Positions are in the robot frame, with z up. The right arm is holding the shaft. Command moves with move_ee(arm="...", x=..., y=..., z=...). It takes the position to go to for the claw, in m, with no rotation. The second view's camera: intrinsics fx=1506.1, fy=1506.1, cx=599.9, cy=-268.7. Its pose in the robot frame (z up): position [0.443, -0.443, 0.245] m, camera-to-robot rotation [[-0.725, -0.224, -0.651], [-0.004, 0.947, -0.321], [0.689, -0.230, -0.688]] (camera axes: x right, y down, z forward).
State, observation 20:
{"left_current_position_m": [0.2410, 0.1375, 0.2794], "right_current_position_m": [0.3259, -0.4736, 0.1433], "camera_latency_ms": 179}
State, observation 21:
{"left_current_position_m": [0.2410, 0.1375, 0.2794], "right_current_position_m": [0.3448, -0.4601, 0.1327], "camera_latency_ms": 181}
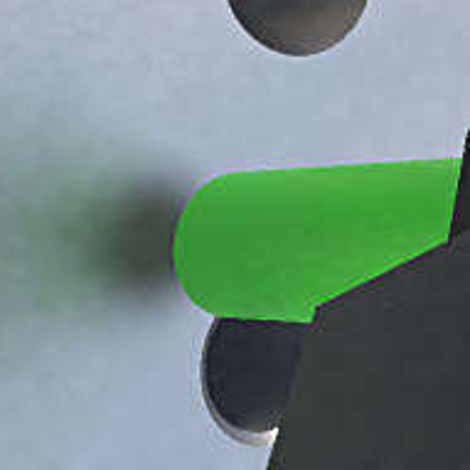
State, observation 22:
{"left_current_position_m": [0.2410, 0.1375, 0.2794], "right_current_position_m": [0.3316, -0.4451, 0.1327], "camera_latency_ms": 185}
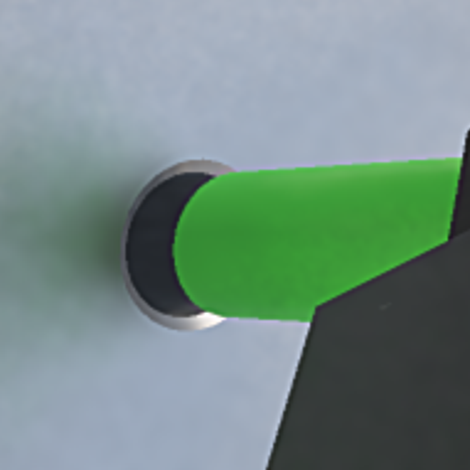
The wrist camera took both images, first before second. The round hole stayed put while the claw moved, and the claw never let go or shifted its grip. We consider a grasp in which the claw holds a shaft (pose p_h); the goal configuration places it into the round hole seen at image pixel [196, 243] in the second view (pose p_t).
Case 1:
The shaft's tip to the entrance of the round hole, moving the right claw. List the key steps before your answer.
Now at [0.3316, -0.4451, 0.1327]
Move by [-0.0001, 0.0001, -0.0107]
x: 0.3316 - 0.0001 = 0.3315
y: -0.4451 + 0.0001 = -0.4450
z: 0.1327 - 0.0107 = 0.1220
Answer: move_ee(arm="right", x=0.3315, y=-0.4450, z=0.1220)

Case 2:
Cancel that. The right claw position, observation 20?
[0.3259, -0.4736, 0.1433]
